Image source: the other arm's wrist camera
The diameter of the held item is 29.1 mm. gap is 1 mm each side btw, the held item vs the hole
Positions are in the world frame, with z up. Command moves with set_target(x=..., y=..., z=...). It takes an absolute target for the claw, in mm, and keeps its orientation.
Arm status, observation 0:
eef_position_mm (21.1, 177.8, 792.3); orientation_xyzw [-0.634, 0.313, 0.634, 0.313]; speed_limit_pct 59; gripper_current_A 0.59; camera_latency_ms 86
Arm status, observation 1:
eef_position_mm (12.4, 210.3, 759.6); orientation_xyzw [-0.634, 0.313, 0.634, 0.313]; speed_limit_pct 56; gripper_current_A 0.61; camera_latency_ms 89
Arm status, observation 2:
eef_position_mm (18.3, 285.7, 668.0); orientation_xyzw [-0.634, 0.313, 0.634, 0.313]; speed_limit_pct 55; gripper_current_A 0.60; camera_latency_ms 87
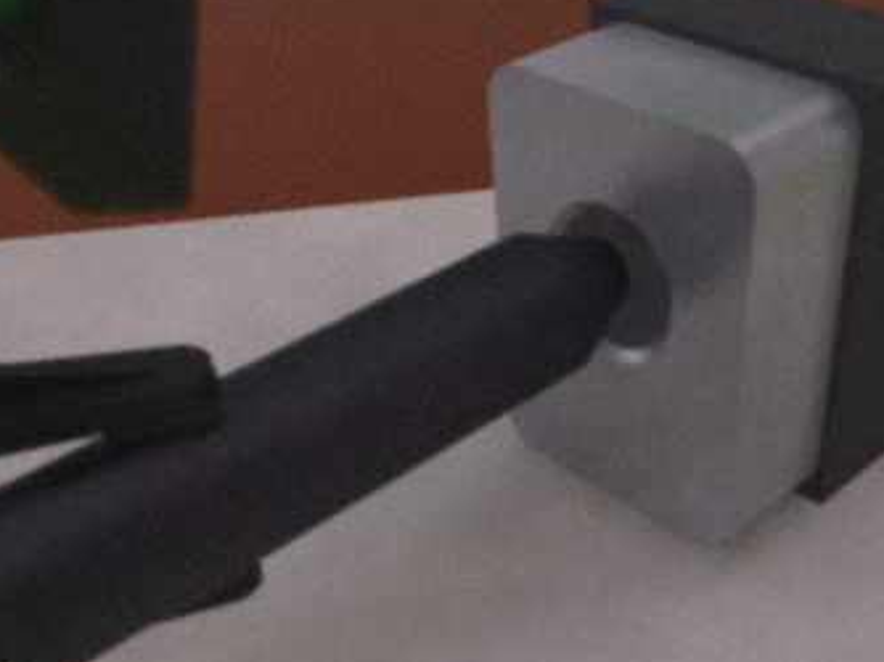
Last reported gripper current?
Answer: 0.60 A
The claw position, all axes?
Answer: (18.3, 285.7, 668.0)
